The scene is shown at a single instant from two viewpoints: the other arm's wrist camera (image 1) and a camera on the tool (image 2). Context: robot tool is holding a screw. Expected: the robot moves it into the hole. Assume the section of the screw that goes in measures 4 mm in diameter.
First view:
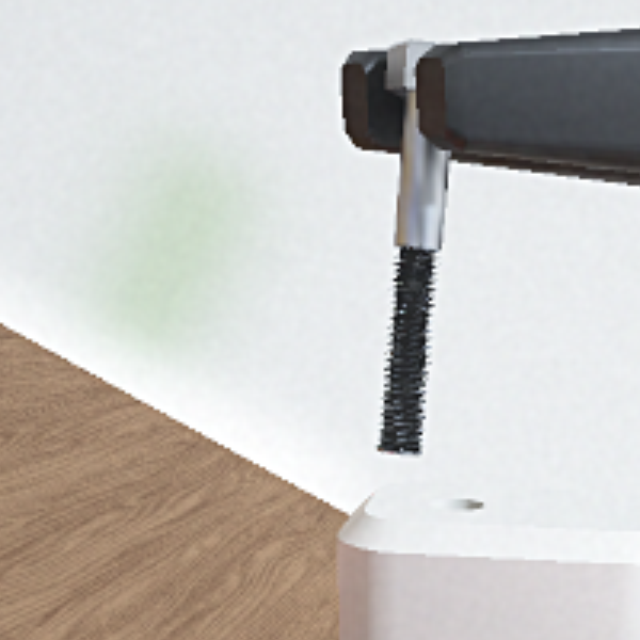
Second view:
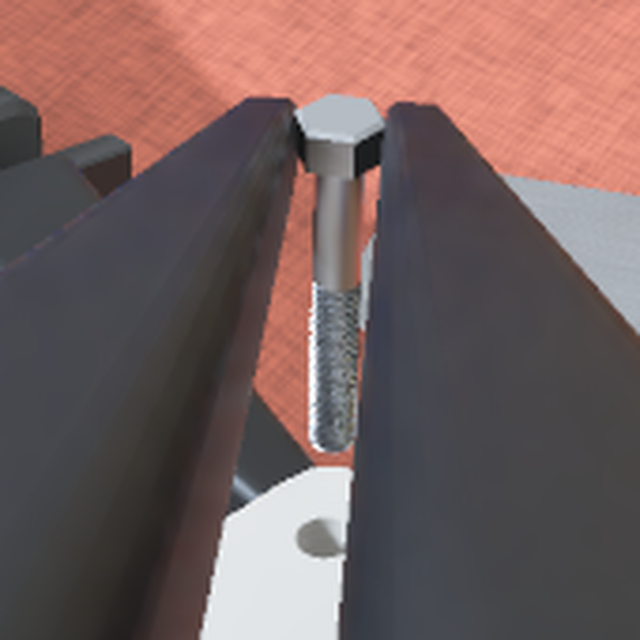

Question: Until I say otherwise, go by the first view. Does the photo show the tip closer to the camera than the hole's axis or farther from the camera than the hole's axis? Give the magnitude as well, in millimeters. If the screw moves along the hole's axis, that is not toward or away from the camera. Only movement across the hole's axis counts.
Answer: closer, 3.6 mm
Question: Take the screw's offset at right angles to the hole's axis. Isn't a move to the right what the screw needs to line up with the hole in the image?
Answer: Yes
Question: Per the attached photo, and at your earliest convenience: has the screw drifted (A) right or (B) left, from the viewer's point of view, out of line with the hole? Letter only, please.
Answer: B
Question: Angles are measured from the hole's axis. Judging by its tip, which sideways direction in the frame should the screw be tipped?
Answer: Right
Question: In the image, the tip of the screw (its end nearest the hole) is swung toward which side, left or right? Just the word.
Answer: left
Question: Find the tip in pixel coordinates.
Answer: (399, 452)
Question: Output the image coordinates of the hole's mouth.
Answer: (457, 504)
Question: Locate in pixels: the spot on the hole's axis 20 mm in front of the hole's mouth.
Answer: (463, 269)
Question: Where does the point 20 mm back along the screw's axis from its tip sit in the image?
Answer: (421, 203)
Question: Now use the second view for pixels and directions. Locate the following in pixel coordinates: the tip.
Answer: (332, 438)
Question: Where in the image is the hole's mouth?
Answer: (325, 537)
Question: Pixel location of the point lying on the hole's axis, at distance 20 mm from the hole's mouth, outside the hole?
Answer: (330, 327)
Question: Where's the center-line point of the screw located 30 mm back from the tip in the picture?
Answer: (340, 132)
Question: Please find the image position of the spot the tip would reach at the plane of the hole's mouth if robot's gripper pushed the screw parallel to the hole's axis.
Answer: (331, 487)
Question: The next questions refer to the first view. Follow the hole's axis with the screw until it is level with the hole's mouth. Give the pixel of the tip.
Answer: (398, 511)
